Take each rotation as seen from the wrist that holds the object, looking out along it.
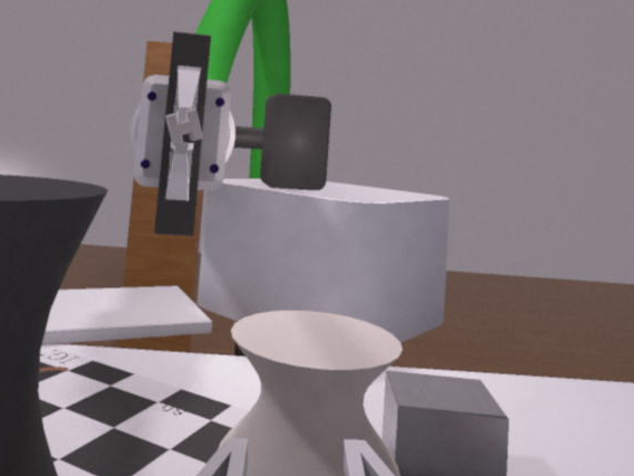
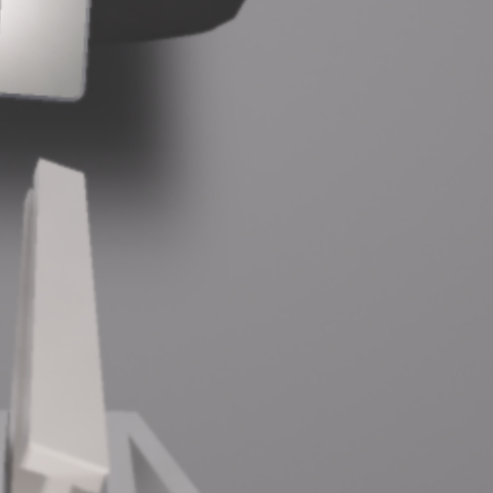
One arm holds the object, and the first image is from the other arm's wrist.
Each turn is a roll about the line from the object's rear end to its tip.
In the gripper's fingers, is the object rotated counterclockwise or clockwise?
clockwise

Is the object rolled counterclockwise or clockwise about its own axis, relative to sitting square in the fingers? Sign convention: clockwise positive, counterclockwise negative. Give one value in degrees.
18.9
